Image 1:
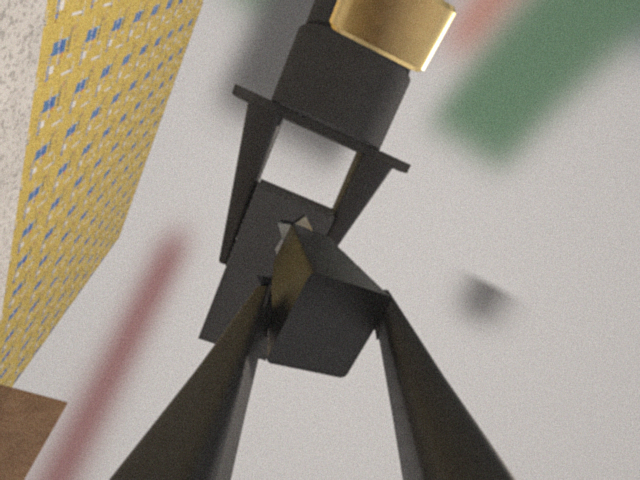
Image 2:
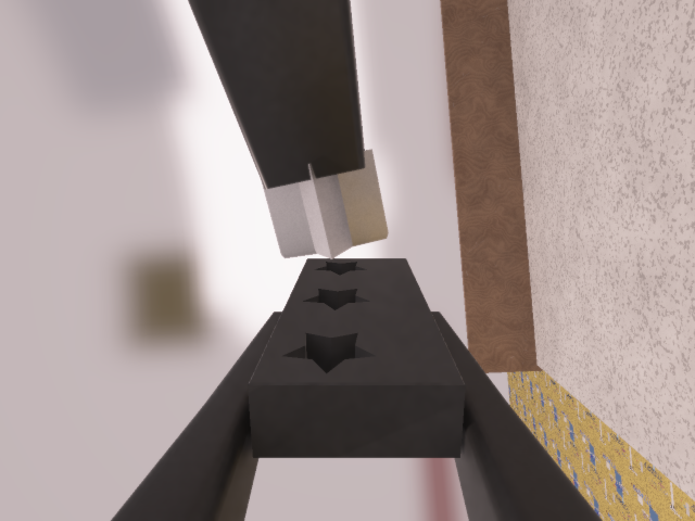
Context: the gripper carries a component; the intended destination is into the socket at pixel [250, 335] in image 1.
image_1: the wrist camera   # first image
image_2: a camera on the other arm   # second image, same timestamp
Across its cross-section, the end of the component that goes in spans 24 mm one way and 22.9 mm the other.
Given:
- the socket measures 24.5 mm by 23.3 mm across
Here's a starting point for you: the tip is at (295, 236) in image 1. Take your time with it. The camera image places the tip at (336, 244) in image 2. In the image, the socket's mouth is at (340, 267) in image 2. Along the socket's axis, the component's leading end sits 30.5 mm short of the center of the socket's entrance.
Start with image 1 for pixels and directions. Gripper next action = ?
Tilt the component's rear end 12 deg left, pivoting on its tip. Move the component 1.4 cm left and 9.0 cm away from the camera. Then push it straight in.
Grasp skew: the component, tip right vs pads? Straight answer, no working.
No
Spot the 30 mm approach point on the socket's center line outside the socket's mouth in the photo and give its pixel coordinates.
(242, 364)
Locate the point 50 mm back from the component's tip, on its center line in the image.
(313, 286)
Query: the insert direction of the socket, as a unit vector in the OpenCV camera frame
[-0.03, -0.38, 0.92]
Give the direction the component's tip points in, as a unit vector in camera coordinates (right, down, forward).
[-0.23, -0.43, 0.88]
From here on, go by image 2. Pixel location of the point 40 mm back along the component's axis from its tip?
(293, 55)
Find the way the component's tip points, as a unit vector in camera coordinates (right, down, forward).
[0.21, 0.94, 0.27]
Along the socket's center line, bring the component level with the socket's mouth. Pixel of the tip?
(338, 366)
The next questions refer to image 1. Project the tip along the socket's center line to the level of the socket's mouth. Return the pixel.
(298, 217)
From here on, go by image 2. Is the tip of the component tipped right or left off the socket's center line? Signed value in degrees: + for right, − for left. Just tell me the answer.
12
